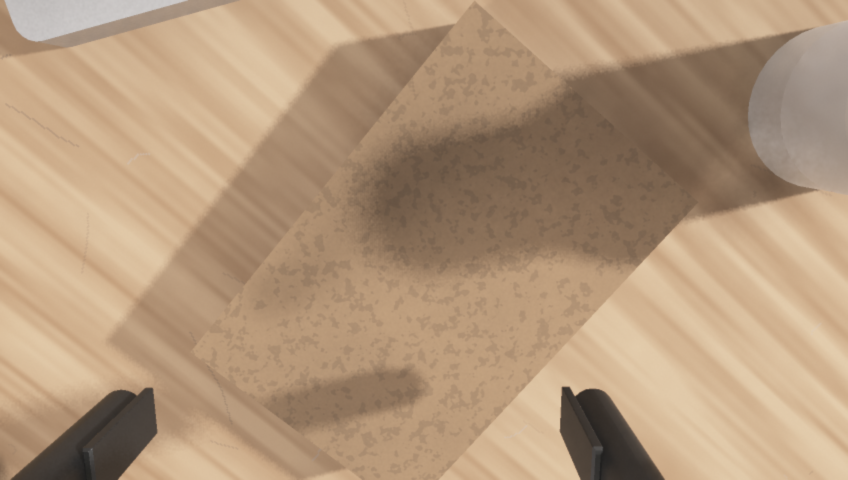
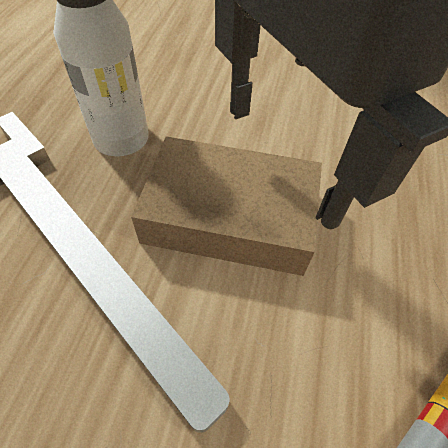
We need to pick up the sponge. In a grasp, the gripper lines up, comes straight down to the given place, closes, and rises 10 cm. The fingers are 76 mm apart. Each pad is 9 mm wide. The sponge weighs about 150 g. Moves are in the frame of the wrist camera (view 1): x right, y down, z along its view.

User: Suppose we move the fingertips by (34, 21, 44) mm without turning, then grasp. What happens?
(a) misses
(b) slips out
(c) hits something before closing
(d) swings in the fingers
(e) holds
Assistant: c

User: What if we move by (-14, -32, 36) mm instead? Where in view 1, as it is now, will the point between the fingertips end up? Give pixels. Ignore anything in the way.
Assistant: (317, 239)

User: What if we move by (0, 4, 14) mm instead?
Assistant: (365, 406)

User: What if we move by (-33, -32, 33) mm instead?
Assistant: (237, 238)
